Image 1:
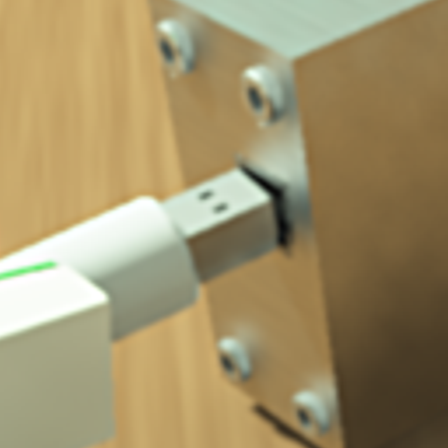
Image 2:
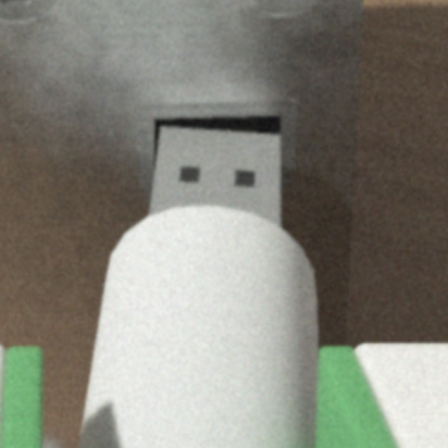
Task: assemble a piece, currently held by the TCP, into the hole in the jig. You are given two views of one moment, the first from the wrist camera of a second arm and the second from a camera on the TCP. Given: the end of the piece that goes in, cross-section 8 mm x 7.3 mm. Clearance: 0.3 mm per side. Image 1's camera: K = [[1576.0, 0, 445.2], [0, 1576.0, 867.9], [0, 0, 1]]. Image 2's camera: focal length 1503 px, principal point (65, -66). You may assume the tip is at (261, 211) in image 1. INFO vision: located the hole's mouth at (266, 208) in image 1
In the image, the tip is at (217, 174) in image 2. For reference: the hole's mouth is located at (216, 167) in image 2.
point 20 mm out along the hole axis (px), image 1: (127, 274)
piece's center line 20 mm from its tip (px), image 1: (113, 278)
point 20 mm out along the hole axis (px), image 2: (253, 344)
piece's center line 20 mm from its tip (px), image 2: (205, 372)
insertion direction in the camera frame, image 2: [-0.01, -0.36, 0.93]
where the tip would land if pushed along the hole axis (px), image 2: (216, 168)
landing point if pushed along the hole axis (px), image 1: (266, 208)
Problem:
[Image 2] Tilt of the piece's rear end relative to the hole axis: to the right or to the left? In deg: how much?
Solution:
left, 9°
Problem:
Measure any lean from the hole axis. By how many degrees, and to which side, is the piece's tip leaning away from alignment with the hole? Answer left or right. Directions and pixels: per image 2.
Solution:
9 degrees, right
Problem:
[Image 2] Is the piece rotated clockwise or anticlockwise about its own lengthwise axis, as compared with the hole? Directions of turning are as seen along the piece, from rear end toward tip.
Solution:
clockwise
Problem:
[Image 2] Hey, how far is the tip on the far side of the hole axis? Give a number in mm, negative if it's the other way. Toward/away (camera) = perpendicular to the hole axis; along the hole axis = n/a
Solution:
0
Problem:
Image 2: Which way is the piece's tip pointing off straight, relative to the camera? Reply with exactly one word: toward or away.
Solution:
toward
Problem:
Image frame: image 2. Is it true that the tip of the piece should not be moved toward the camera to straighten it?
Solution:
Yes
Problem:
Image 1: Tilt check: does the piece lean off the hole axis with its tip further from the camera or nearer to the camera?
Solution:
nearer
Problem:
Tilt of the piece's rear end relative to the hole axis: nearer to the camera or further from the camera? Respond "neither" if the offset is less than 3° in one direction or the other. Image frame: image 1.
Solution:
further
